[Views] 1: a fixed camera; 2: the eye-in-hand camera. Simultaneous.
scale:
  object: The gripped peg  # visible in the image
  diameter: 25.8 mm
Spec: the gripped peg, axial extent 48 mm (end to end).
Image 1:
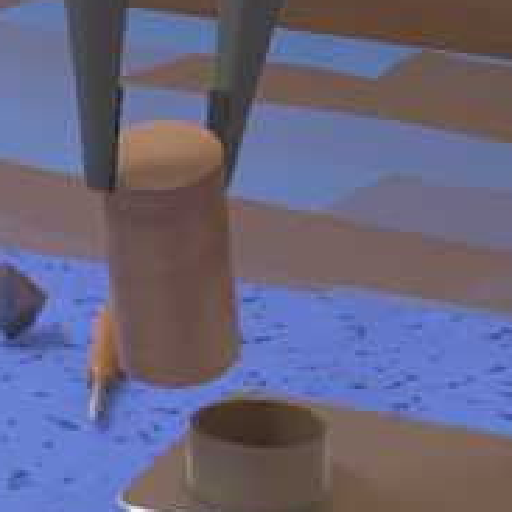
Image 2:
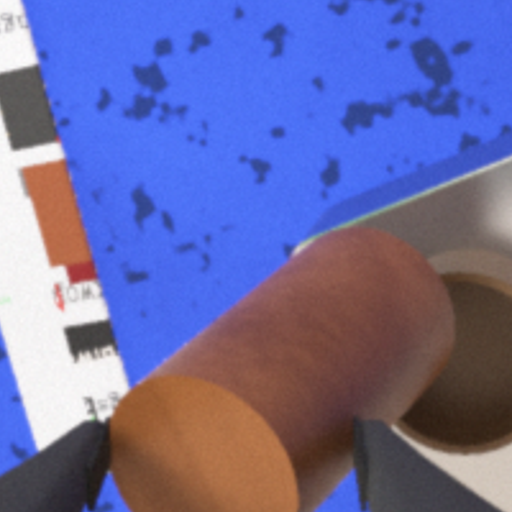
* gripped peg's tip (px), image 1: x=179, y=350
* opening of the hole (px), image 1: x=259, y=422
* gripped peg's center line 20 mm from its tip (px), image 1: x=170, y=271
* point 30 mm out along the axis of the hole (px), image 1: x=262, y=285
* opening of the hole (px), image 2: x=461, y=365
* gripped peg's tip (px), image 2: x=369, y=314
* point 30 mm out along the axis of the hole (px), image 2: x=439, y=437
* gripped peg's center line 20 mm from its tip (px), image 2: x=305, y=374
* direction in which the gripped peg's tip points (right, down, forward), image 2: [0.45, -0.47, 0.76]
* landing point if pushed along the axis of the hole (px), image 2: x=384, y=284
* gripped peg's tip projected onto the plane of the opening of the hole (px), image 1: x=178, y=419
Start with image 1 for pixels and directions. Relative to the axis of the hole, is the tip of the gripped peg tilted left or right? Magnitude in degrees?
5° right
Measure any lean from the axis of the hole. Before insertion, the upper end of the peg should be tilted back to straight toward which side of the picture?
Right
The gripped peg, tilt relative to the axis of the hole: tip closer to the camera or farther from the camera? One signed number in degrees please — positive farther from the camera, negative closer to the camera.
17
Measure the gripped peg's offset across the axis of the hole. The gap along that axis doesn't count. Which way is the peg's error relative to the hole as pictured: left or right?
Left
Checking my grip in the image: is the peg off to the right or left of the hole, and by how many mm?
Left, 16.9 mm
